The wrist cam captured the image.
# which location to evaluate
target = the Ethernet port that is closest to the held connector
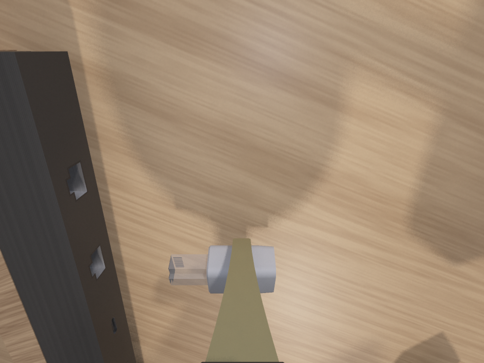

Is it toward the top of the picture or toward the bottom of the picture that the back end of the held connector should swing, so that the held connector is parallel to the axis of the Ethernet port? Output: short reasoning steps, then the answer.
Leading end at [171, 269]
30 mm back along its center line: [246, 269]
If it were straight, that would be at [246, 274]
The difference has a component of 4.7 px toward the top of the picture
At about 2.62 px/mm, that's 4.7 / 2.62 = 1.8 mm
Its back end leans asin(1.8 / 30) = 3° that way, so its leading end points toward the bottom of the picture
So: down

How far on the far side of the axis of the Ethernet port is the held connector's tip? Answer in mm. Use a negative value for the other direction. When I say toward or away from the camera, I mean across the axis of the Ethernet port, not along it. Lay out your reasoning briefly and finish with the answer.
Leading end at [171, 269], Ethernet port at [98, 262]
Gap along the axis ≈ 31.4 mm
Pushed straight in, it lands at [97, 264]
Its miss has a component of 0.9 px to the near side
Scale that way ≈ 1.28 px/mm
Offset = 0.9 / 1.28 = 0.7 mm
So: -0.7

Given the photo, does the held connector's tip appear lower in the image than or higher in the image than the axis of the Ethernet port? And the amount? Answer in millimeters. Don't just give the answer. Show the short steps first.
Leading end at [171, 269], Ethernet port at [98, 262]
Gap along the axis ≈ 31.4 mm
Pushed straight in, it lands at [97, 264]
Its miss has a component of 2.6 px toward the bottom of the picture
Scale that way ≈ 2.55 px/mm
Offset = 2.6 / 2.55 = 1.0 mm
So: lower, 1.0 mm

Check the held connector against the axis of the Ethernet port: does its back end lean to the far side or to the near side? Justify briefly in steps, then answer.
If it were straight, the held connector would be seen about 74° from end-on
It's seen about 77° from end-on
Its back end leans 77 - 74 = 3° to the far side, so its leading end points to the near side
So: far side

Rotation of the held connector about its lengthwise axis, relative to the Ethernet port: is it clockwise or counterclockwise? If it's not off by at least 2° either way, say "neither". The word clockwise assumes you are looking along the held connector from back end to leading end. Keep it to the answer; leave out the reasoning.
counterclockwise
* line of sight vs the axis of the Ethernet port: 61°
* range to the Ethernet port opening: 14.0 cm
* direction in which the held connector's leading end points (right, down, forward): [-1.00, 0.00, 0.00]
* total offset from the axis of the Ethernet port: 1.2 mm
